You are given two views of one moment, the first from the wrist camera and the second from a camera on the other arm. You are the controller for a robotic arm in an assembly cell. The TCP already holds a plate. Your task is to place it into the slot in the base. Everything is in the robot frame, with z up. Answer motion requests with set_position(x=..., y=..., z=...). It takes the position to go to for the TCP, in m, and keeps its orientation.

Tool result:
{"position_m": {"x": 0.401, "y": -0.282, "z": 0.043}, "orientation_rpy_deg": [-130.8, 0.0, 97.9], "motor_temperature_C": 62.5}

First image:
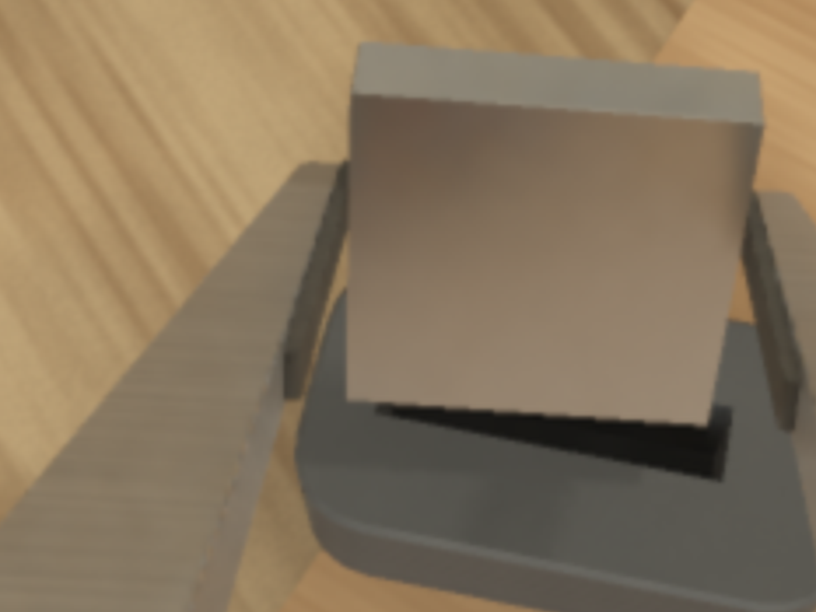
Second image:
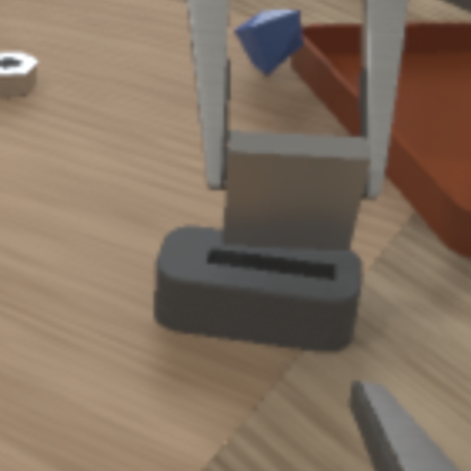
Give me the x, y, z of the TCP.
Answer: {"x": 0.401, "y": -0.282, "z": 0.043}
